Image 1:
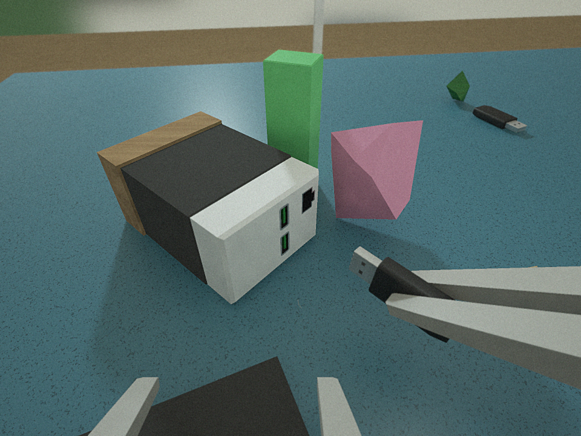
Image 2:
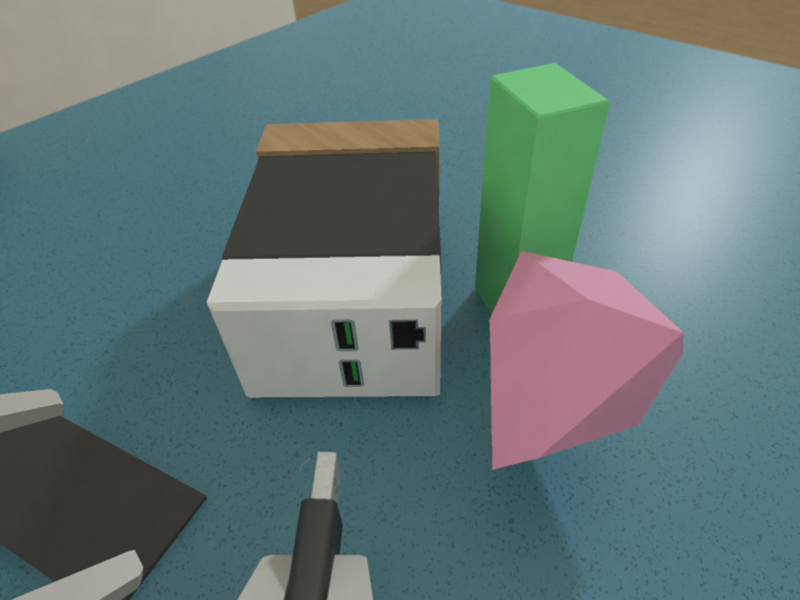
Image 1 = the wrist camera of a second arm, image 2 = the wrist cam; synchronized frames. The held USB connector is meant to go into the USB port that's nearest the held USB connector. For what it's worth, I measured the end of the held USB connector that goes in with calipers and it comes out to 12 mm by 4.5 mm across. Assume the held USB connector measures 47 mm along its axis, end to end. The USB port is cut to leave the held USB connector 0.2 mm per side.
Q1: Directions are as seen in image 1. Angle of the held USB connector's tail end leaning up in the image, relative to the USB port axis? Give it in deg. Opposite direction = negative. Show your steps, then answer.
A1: Leading end at (353, 257)
20 mm back along its center line: (394, 285)
If it were straight, that would be at (395, 282)
The difference has a component of 3.6 px down in the image
At about 2.48 px/mm, that's 3.6 / 2.48 = 1.5 mm
Its tail end leans asin(1.5 / 20) = 4° that way, so its leading end points up in the image
Final answer: -4

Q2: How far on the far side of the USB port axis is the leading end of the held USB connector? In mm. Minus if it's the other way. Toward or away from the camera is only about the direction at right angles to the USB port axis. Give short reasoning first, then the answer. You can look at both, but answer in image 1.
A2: Image 1: leading end at (353, 257), USB port at (284, 217)
Image 2: leading end at (329, 462), USB port at (345, 335)
Let g be the gap along the axis, d the offset away from image 1's camera, and s the offset downward in image 1
s ≈ 0.0 mm
In image 1 it looks 34.8 mm out along the axis: 0.86 g + 0.52 d = 34.8
In image 2 it looks 0.0 mm across the axis (right is positive): 0.78 d - 0.63 s = 0.0
Solving: g = 40.5 mm, d = 0.0 mm
Final answer: 0.0

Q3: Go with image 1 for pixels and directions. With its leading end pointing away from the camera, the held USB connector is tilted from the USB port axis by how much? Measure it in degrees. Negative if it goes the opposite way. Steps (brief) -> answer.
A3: If it were straight, the held USB connector would be seen about 72° from end-on
It's seen about 75° from end-on
Its tail end leans 75 - 72 = 3° farther from the camera, so its leading end points closer to the camera
Final answer: -3
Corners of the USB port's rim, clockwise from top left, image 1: (280, 209), (287, 204), (287, 224), (281, 229)
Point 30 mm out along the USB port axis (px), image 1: (333, 246)
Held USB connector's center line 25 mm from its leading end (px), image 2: (315, 573)
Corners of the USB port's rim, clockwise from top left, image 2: (334, 321), (351, 321), (355, 349), (339, 349)
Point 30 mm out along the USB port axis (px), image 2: (334, 423)
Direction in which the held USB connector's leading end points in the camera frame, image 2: [0.04, -0.77, 0.64]
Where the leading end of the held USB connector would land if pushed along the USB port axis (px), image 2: (344, 335)
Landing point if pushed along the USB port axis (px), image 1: (284, 217)

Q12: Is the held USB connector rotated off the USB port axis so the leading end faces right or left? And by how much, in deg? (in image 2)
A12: Right, 1°

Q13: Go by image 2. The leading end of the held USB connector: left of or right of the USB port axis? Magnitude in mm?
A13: 0.0 mm

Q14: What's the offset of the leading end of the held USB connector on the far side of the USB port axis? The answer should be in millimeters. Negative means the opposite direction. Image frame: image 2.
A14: 0.0

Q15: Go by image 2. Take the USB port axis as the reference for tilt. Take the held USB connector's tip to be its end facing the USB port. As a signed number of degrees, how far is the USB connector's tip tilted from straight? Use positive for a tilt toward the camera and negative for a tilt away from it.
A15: +5°

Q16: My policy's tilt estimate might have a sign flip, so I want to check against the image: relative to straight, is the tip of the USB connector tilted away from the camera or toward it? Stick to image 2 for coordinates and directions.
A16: The tip is tilted toward the camera.
